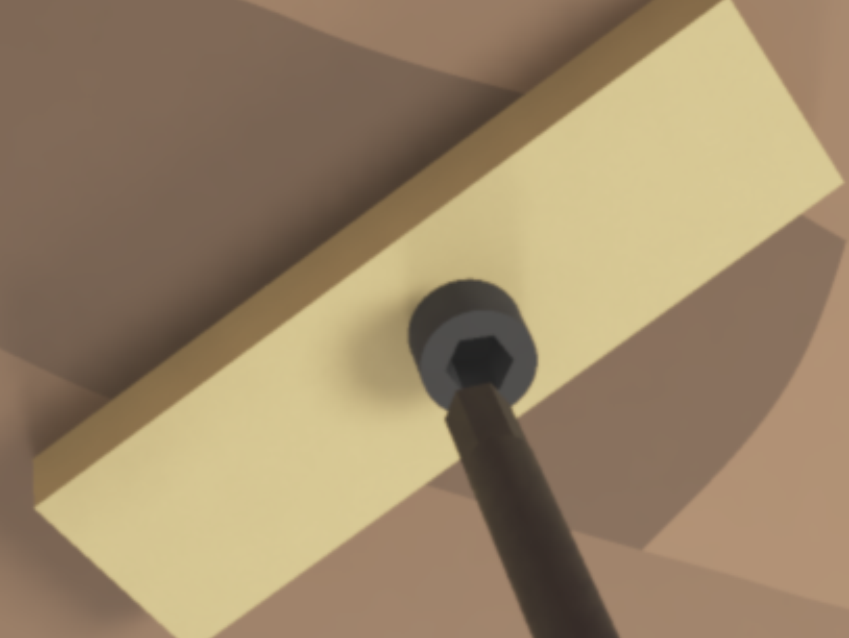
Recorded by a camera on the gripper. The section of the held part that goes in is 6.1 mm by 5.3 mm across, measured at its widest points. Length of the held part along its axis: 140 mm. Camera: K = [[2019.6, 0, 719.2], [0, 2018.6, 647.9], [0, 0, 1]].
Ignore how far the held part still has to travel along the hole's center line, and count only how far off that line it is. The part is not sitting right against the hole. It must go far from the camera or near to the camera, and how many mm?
Far from the camera, by 6.0 mm.
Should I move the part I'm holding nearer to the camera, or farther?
I should move it farther.
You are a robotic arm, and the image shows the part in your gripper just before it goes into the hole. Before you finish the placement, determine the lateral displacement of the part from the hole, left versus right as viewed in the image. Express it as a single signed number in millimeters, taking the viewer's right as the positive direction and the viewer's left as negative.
-1.9 mm
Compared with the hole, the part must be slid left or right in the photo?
Right
